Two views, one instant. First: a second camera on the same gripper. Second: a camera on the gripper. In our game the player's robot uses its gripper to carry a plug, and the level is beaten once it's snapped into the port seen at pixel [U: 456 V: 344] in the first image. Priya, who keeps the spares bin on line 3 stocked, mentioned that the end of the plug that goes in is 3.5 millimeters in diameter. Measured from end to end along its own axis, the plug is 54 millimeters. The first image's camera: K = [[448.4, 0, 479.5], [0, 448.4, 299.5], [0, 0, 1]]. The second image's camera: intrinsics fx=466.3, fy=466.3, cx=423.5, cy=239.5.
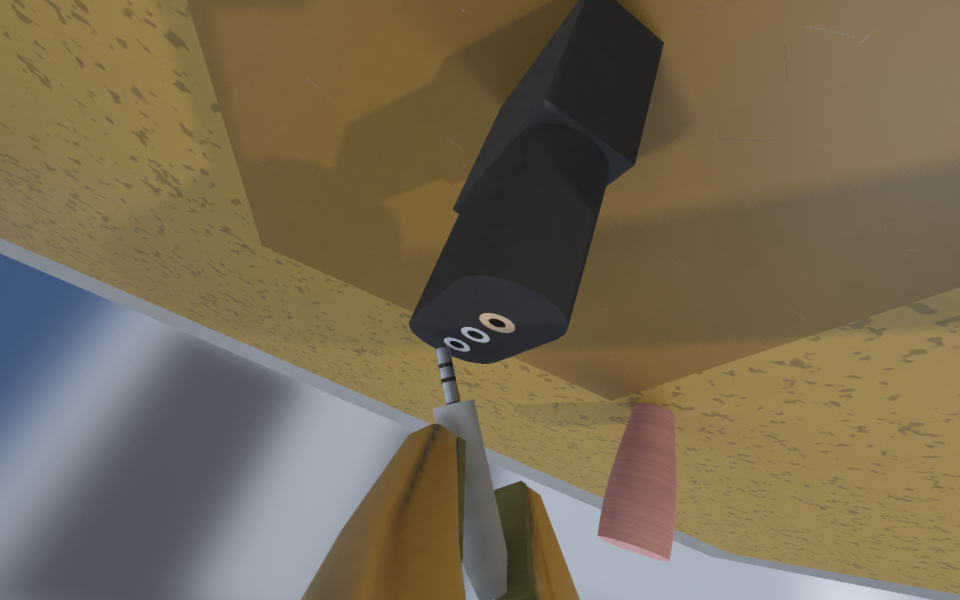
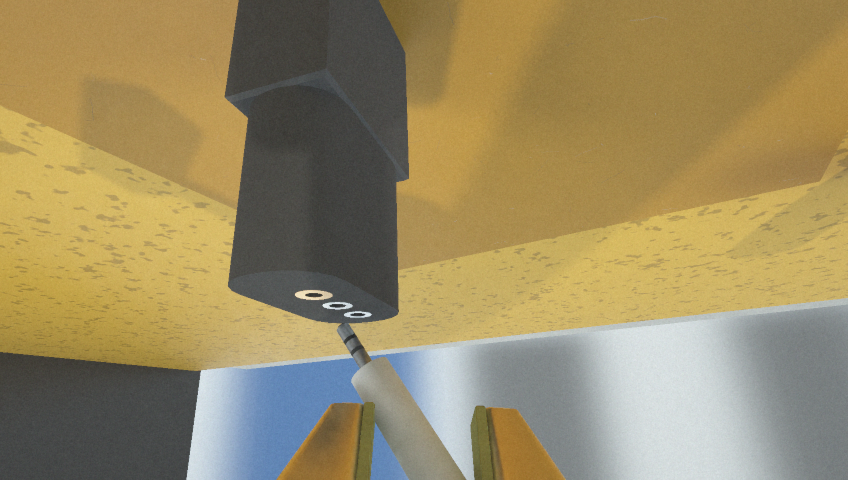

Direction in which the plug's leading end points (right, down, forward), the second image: [-0.56, -0.67, 0.48]
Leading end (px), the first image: (441, 346)
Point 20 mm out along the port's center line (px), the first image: (426, 420)
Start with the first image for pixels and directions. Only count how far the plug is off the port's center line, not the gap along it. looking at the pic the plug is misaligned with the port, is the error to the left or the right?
to the left
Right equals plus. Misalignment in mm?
-3.3 mm
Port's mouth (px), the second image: (357, 314)
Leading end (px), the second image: (341, 326)
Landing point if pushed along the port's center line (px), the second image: (342, 315)
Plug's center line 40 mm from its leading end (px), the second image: (431, 469)
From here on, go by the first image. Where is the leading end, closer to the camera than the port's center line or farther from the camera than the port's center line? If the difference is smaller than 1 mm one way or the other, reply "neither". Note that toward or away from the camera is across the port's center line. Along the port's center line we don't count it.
Closer
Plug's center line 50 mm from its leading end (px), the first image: (487, 570)
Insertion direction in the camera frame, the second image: [-0.04, -0.93, 0.37]
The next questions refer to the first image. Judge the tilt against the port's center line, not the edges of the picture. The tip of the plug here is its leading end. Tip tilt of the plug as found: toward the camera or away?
As found, the tip is tilted 9° toward the camera.
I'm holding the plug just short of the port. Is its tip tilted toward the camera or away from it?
Toward the camera.
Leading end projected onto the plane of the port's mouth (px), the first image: (445, 336)
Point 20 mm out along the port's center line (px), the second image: (356, 396)
